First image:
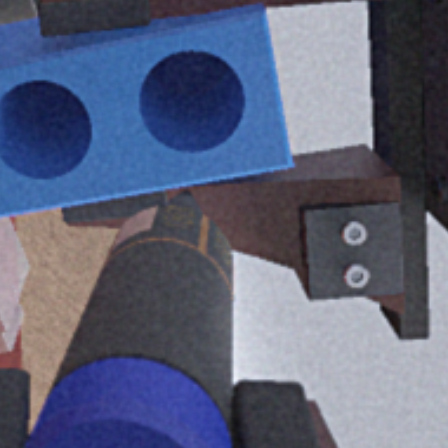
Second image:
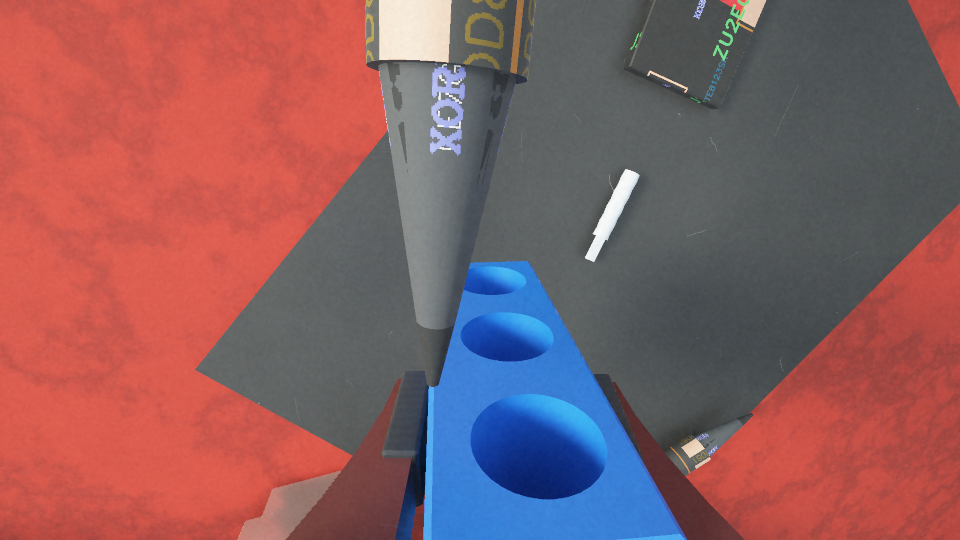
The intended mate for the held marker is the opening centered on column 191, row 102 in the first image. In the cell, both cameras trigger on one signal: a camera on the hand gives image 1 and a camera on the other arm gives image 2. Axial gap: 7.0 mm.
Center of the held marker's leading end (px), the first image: (186, 194)
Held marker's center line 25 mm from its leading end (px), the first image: (176, 239)
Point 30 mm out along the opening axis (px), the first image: (194, 152)
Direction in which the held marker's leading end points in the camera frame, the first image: [0.18, -0.18, 0.97]
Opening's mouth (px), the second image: (537, 438)
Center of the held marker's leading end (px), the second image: (432, 383)
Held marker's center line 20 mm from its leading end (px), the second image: (440, 232)
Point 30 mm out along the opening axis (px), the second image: (554, 213)
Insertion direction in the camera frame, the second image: [0.00, 0.92, 0.38]
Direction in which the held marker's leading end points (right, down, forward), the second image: [-0.08, 0.94, 0.33]
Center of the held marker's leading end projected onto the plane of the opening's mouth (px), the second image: (435, 425)
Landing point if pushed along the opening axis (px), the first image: (185, 180)

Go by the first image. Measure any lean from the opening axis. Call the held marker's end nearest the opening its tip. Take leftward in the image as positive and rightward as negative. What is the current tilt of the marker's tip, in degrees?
-3°

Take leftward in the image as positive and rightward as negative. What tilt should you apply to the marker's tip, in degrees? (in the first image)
3°

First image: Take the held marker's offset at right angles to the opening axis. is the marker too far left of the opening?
yes

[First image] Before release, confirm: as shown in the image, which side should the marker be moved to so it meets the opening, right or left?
Right

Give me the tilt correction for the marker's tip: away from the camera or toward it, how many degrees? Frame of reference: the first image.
Toward the camera, 4°

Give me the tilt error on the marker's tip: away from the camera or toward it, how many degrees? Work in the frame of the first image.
Away from the camera, 4°

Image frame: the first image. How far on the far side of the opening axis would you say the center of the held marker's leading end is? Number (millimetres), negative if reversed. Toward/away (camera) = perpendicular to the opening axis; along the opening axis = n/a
13.7

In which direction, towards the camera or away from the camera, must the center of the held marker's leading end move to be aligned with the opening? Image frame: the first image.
Towards

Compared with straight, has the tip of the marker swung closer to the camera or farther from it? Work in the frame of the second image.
closer
